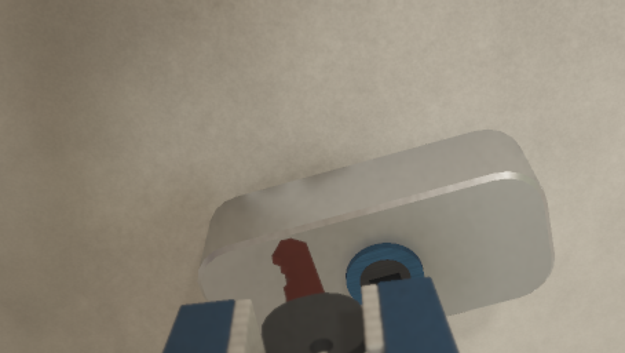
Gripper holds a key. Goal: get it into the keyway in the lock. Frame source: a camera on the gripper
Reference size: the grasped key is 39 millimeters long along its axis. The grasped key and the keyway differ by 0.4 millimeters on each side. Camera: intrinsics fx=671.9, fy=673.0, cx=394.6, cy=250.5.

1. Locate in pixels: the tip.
(286,243)

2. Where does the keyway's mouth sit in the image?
(385,280)

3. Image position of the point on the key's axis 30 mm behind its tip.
(315,331)

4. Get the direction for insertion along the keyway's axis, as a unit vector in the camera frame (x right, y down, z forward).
[-0.09, -0.58, 0.81]

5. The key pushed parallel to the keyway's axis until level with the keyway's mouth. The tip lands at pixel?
(290,189)

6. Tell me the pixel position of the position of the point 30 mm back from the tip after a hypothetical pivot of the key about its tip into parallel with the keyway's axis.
(279,342)

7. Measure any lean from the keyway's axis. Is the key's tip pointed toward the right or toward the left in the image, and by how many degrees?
Toward the left, 12°

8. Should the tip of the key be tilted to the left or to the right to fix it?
The tip should be tilted to the right.

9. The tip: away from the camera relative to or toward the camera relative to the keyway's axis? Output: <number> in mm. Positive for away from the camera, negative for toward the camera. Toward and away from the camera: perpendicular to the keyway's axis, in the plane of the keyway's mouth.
-28.6

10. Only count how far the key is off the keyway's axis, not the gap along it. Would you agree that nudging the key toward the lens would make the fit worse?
Yes

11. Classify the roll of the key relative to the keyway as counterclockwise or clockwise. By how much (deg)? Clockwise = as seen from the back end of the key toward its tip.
clockwise, 10°

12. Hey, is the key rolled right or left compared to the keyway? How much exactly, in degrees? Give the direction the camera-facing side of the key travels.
right, 10°

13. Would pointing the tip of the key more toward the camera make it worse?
No

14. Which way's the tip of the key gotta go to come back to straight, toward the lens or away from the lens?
Toward
